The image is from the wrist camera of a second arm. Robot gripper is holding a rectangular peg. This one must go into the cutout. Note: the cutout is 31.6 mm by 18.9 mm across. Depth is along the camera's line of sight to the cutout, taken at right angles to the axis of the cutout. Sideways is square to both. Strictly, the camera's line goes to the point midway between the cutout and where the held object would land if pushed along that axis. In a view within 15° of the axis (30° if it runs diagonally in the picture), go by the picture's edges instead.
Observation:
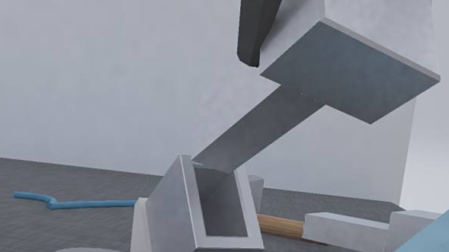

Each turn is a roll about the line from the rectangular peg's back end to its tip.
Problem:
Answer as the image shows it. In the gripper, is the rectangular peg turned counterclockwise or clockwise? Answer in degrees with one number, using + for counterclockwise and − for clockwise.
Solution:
-23.5
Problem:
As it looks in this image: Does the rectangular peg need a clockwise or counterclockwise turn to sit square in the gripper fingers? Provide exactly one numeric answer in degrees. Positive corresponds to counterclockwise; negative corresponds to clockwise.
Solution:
23.5
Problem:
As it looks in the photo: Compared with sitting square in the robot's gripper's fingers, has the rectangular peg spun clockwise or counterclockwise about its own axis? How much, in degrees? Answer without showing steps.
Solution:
23.5° clockwise
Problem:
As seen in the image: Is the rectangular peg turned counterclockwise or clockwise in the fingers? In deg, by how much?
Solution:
23.5° clockwise
